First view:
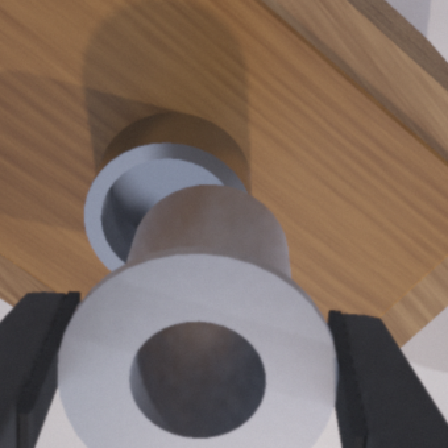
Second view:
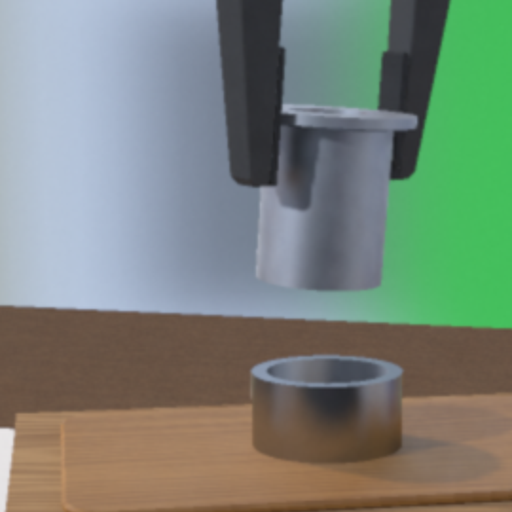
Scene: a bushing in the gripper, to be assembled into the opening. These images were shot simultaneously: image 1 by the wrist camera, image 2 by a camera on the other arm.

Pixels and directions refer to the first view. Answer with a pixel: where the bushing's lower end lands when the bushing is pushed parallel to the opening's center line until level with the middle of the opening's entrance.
(213, 199)
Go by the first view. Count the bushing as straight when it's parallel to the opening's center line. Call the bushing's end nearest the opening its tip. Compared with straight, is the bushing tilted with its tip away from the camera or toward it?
It's tilted with its tip away from the camera.
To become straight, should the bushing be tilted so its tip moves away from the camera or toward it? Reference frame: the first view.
It should be tilted so its tip moves toward the camera.
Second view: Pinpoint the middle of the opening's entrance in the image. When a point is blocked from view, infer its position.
(326, 370)
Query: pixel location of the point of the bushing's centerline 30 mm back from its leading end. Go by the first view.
(199, 367)
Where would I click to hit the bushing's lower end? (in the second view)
(318, 279)
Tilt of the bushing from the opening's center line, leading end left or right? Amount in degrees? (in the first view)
Right, 1.5°
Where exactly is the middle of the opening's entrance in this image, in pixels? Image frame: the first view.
(169, 220)
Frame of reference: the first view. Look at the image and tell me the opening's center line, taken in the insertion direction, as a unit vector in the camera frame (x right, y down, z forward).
[-0.02, -0.38, 0.93]
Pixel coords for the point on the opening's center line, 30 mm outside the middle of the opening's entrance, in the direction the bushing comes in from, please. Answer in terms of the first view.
(153, 316)
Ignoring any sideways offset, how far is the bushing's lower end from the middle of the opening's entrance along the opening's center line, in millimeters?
20.3 mm
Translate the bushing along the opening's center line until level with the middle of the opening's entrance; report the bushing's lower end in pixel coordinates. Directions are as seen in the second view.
(318, 379)
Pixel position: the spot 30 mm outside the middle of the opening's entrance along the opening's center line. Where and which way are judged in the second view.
(326, 225)
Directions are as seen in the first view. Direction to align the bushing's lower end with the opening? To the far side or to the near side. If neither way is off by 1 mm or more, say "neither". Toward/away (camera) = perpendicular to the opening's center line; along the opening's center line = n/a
Far side
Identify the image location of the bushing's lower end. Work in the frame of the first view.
(210, 257)
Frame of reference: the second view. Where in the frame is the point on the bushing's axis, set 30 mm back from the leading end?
(329, 125)
